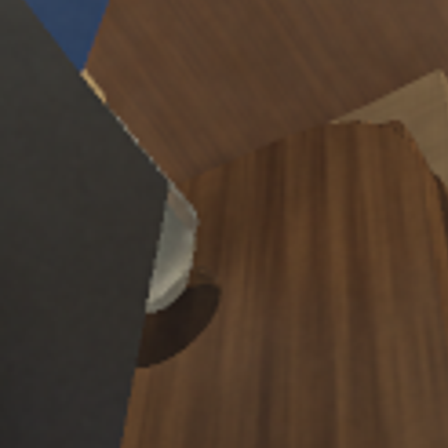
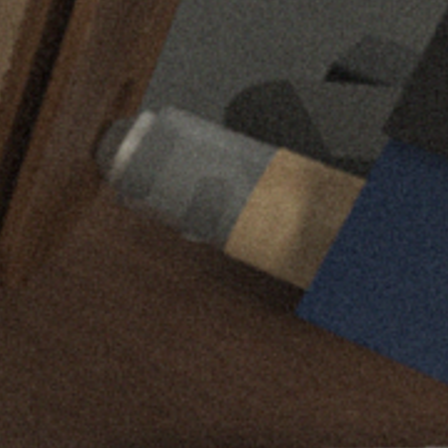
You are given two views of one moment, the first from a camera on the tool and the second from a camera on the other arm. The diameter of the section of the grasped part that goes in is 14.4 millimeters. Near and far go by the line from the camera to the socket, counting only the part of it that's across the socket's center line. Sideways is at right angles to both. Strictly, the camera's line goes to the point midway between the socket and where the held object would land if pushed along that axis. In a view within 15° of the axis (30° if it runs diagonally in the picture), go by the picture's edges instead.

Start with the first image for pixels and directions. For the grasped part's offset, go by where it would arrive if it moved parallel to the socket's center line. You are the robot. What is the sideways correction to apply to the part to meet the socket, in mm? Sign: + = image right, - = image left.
-2.2 mm
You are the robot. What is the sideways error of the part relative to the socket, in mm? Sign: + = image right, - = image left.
+2.2 mm
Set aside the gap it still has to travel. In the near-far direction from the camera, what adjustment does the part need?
Move it nearer the camera.
